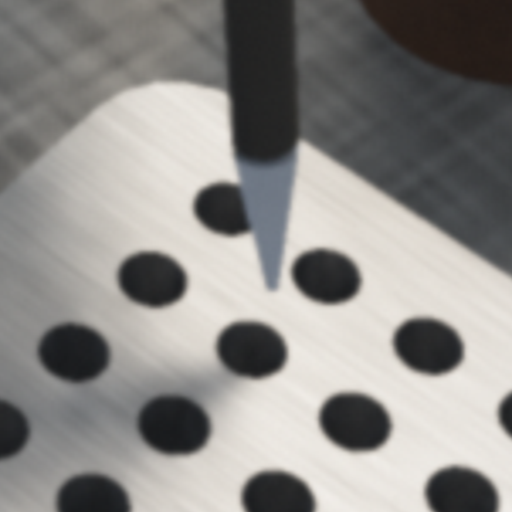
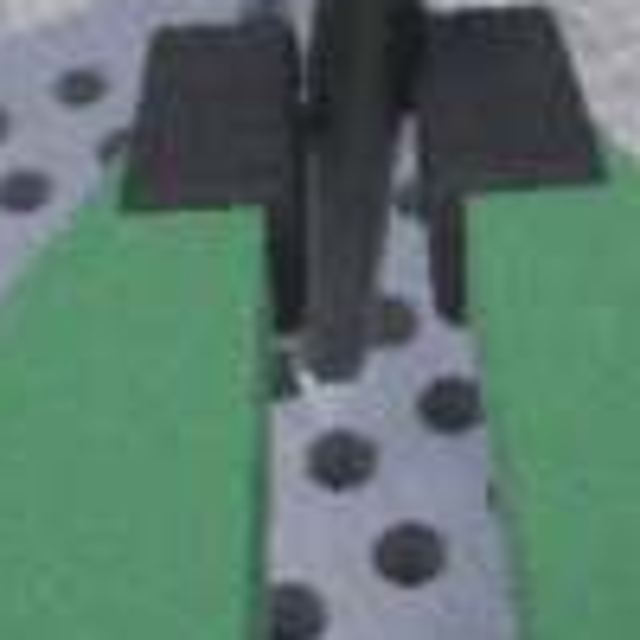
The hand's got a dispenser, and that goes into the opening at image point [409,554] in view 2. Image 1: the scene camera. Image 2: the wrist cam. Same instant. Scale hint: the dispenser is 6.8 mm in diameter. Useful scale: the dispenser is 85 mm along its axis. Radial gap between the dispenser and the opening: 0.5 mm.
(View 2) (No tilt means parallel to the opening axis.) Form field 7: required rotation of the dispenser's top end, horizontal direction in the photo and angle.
Left, 5°

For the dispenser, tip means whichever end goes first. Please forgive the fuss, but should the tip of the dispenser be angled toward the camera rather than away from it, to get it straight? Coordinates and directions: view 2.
Yes

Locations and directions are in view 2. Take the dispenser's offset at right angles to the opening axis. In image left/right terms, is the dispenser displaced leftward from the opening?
Yes

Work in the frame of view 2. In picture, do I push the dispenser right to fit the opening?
Yes

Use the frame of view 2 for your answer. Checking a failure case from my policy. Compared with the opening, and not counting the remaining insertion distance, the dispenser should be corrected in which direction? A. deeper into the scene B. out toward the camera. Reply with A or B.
B

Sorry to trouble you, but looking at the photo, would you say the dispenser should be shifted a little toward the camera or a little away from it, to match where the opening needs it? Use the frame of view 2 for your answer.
toward

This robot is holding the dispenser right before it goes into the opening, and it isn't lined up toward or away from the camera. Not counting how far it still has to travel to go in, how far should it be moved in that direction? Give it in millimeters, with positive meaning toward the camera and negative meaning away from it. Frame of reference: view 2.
+10.9 mm
